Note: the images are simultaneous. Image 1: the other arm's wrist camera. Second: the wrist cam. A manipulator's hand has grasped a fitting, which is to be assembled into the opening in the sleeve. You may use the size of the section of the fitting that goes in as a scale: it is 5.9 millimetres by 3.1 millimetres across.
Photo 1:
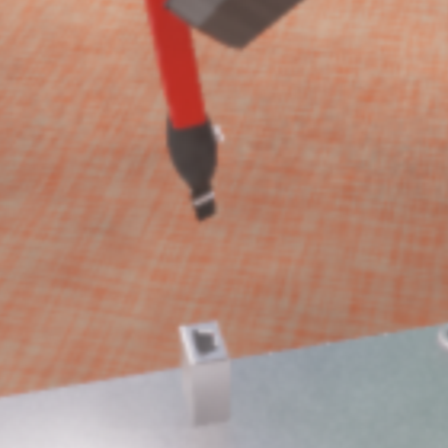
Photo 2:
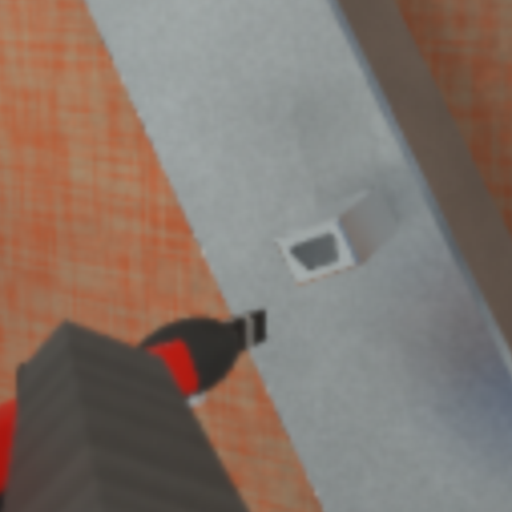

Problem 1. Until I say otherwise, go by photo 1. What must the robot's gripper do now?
Tilt the fitting's rear end 8 degrees to the right and 2 degrees further from the camera, pivoting on its tip. Move the fitting 2 mm nearer to the camera. Then guide it straight in.
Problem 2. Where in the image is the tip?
(204, 207)
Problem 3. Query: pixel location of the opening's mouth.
(204, 341)
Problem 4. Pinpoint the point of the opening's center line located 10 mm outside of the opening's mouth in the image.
(204, 293)
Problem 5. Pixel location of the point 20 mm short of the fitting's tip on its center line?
(182, 92)
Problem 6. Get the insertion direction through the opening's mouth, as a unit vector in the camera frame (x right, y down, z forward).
[0.03, 0.76, 0.65]
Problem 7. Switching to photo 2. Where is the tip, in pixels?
(246, 329)
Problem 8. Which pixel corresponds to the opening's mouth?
(316, 253)
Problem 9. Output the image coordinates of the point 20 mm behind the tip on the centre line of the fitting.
(134, 381)
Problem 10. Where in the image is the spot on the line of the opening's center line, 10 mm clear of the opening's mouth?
(282, 281)
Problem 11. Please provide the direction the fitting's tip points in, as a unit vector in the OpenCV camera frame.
[0.62, -0.04, 0.78]
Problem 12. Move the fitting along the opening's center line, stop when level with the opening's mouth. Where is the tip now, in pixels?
(334, 253)
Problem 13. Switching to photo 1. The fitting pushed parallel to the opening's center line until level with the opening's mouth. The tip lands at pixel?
(205, 331)
